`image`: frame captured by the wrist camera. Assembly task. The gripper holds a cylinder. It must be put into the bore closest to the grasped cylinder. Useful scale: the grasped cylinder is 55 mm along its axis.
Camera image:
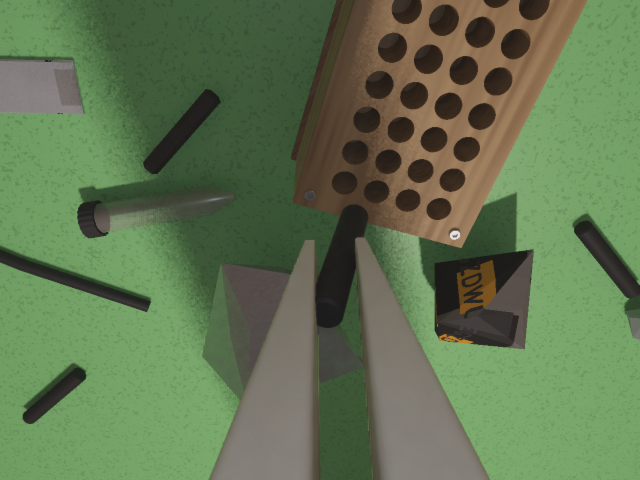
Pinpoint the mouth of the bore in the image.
[344, 183]
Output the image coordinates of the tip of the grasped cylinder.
[354, 215]
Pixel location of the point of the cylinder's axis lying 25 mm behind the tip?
[343, 253]
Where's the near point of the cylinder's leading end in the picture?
[353, 205]
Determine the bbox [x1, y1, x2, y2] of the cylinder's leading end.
[343, 205, 366, 226]
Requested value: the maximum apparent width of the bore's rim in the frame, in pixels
26
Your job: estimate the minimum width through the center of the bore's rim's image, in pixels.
23
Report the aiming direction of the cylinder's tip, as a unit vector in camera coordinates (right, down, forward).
[0.19, -0.48, 0.86]
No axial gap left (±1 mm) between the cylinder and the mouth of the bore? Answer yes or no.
no
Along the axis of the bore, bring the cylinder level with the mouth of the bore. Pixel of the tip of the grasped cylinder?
[350, 179]
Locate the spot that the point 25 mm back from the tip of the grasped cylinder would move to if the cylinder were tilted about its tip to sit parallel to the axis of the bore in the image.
[359, 256]
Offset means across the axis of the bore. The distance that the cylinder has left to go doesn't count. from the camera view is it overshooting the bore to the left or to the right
to the right
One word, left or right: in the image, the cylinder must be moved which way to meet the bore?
left
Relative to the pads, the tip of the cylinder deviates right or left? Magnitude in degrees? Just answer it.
11° right
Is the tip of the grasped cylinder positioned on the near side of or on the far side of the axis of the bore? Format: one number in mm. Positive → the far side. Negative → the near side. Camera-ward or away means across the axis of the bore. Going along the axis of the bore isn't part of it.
-1.4
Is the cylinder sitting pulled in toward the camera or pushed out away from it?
Pulled in toward the camera, 1.4 mm.
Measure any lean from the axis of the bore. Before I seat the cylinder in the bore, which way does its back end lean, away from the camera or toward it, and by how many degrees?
Toward the camera, by 3 degrees.
